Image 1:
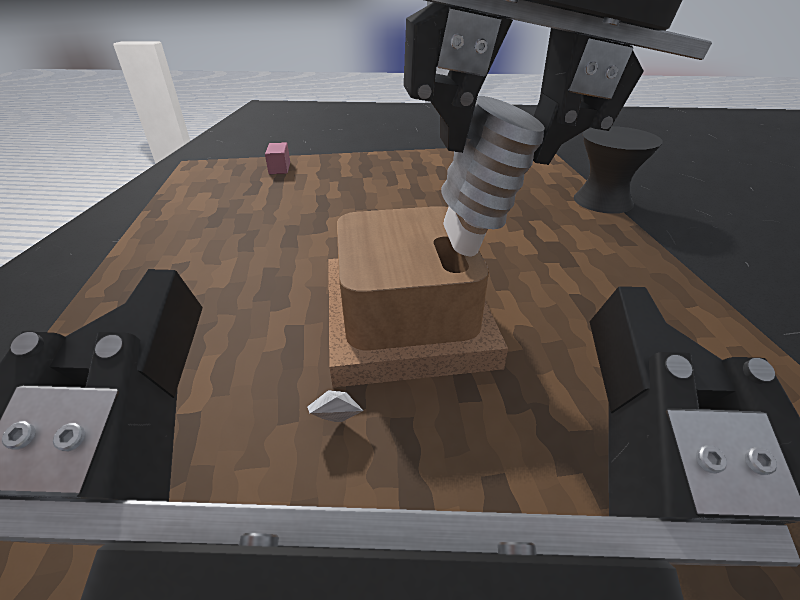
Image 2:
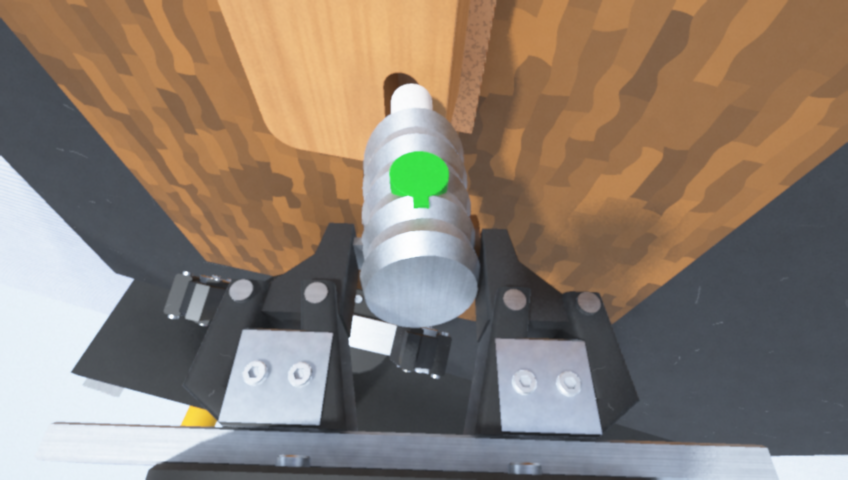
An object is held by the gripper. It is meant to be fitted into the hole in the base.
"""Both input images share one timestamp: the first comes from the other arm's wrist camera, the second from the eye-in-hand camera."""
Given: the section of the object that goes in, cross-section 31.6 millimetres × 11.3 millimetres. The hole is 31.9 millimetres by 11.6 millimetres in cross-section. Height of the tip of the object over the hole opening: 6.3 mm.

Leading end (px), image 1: (459, 238)
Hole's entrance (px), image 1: (450, 253)
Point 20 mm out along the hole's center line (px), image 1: (453, 213)
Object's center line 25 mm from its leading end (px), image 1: (479, 187)
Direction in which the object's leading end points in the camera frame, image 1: [-0.26, 0.77, 0.58]
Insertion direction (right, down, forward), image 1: [0.01, 0.79, 0.61]
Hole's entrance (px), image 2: (402, 117)
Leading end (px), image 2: (411, 126)
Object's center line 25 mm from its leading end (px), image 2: (414, 192)
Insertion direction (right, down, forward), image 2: [0.22, -0.83, 0.52]
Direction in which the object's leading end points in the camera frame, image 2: [-0.05, -0.86, 0.51]
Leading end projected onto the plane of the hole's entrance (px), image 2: (415, 113)
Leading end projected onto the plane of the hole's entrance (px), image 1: (458, 250)
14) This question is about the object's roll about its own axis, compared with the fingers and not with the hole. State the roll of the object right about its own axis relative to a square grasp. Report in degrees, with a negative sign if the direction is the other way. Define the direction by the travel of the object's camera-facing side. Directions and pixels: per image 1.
0
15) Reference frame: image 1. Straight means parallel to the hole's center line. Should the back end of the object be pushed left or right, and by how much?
Left, 15°
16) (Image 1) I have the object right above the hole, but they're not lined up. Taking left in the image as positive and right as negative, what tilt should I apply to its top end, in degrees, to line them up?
15°
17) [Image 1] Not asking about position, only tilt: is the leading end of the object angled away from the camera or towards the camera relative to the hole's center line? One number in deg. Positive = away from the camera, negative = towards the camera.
-3
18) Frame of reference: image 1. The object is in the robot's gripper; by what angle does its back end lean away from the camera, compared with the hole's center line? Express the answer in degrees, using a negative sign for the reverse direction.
3
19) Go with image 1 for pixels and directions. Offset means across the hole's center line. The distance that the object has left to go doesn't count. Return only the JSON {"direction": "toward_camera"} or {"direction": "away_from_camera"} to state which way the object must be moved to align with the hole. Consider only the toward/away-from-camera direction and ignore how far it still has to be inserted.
{"direction": "toward_camera"}
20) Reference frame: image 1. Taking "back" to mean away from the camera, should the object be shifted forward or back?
forward
